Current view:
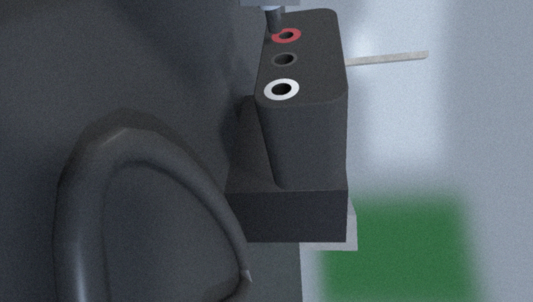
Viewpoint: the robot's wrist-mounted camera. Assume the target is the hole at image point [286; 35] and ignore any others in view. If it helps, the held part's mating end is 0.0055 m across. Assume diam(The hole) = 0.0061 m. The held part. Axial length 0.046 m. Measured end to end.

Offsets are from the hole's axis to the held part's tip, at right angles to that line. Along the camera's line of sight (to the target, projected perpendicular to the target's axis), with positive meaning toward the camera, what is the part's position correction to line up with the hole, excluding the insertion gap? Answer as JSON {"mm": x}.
{"mm": -5.4}
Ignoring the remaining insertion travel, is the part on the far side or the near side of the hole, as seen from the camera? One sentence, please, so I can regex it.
It is on the near side.
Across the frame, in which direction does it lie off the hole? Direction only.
left
